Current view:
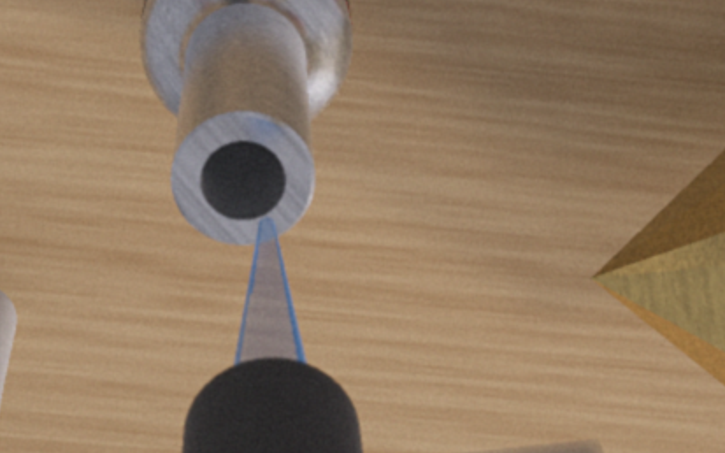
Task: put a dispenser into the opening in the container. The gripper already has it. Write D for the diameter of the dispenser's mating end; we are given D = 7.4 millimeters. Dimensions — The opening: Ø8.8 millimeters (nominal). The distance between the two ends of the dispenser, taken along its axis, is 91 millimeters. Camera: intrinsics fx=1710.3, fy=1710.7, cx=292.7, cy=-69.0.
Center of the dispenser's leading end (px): (266, 224)
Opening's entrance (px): (243, 180)
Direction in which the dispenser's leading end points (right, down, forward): [-0.02, -0.26, 0.97]
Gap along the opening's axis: 11 mm
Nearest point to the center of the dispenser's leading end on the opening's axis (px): (242, 227)
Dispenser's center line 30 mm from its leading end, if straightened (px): (268, 384)
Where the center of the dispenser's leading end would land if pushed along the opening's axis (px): (266, 178)

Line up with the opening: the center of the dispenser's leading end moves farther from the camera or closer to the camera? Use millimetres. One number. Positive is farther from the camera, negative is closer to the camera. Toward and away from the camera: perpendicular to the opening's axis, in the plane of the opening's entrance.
0

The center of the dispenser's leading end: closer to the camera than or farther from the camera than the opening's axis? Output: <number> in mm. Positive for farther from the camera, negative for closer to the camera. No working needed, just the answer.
0

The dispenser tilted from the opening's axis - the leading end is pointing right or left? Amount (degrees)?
0°

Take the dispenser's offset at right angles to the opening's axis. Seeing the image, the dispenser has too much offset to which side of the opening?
The right

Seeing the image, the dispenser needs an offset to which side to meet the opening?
The left
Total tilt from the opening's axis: 0°
